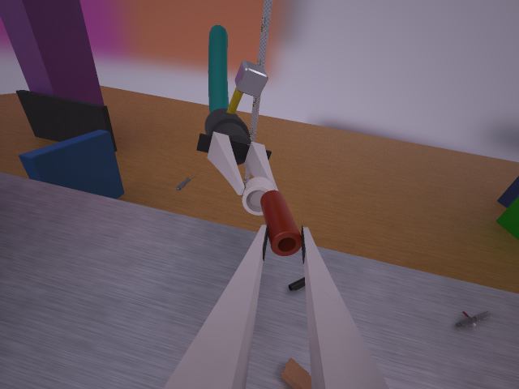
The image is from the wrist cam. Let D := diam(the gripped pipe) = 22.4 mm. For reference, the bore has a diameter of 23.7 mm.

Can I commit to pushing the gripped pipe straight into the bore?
Not yet. Swing the gripped pipe's back end 9.0° left and 2.6° to the near side, pivoting on its leading end. Move the gripped pipe 12.8 mm left and 3.2 mm to the far side. Then push it straight in.
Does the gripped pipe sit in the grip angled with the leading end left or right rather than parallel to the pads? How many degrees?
left, 13.8°
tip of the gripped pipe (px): (272, 200)
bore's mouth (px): (258, 201)
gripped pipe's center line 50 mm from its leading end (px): (284, 235)
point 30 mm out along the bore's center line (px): (257, 218)
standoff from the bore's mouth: 4.3 mm
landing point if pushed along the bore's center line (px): (272, 198)
